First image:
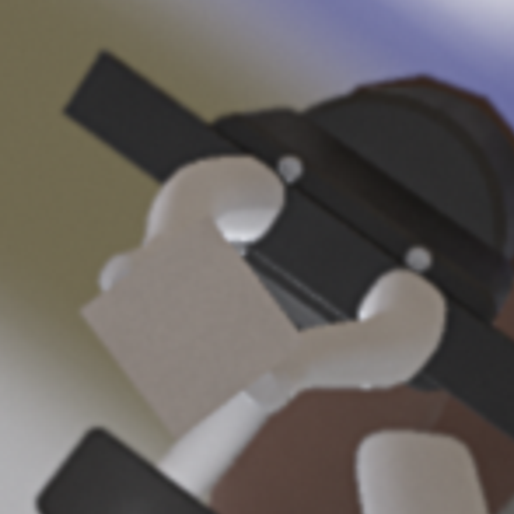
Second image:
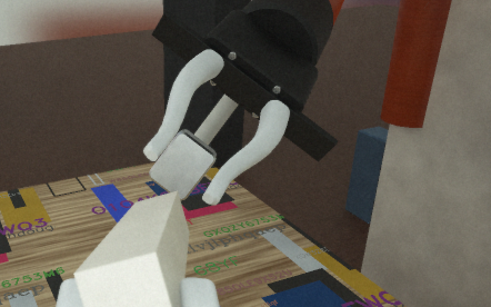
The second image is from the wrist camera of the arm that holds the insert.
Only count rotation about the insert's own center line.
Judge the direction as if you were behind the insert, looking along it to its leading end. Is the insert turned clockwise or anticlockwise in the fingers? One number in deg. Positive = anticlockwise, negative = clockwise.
16
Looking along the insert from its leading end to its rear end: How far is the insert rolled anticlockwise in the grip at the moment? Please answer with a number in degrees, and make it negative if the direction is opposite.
-16
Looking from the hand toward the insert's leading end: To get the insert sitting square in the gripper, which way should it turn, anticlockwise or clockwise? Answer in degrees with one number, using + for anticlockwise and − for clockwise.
-16
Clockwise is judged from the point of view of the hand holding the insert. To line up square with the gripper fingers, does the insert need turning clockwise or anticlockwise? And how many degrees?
Clockwise, 16°
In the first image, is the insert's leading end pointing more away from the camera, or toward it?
Toward
